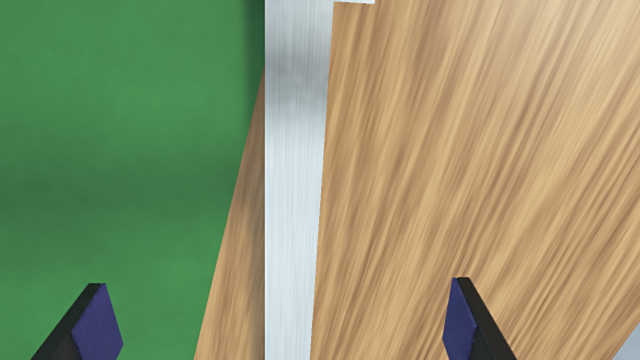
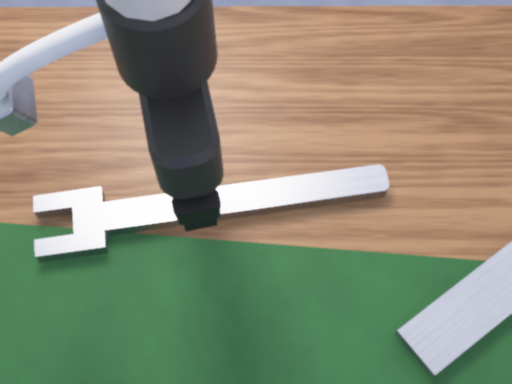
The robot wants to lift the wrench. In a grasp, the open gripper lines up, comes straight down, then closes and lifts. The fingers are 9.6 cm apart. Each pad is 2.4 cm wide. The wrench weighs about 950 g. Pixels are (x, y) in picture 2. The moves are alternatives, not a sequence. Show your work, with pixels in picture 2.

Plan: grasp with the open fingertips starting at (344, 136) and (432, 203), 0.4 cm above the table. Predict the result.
Way in: clear.
The fingers overlap it by 1.0 cm from their tips.
They meet a corner or a slope.
That's too steep for friction to hold.
Answer: It slips out as the fingers close.

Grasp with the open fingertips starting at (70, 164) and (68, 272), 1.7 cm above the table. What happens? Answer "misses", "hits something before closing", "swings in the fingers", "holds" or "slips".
Way in: clear.
Between the pads: nothing. They close 0.3 cm short of it.
Answer: misses

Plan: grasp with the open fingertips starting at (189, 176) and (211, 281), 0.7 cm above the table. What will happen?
Way in: clear.
The fingers overlap it by 0.7 cm from their tips.
Width at the pads: 2.4 cm
Once gripped, the pads press on it head-on.
Weight: about 950 g
Center of mass: (197, 206), 0.1 cm horizontally from the middle of where it's gripped
The pads can hold that.
Answer: It's held firmly, and lifts cleanly.

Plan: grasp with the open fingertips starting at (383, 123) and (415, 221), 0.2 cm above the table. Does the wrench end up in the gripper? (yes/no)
Way in: clear.
Between the pads: nothing. They close 0.3 cm to the side of it.
Answer: no

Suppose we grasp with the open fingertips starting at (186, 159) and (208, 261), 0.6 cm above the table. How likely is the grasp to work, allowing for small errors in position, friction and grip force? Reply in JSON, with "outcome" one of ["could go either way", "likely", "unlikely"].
Way in: clear.
The fingers overlap it by 0.9 cm from their tips.
Width at the pads: 2.6 cm
Once gripped, the pads press on it head-on.
Weight: about 950 g
Center of mass: (197, 206), 0.1 cm horizontally from the middle of where it's gripped
The pads can hold that.
Answer: {"outcome": "likely"}
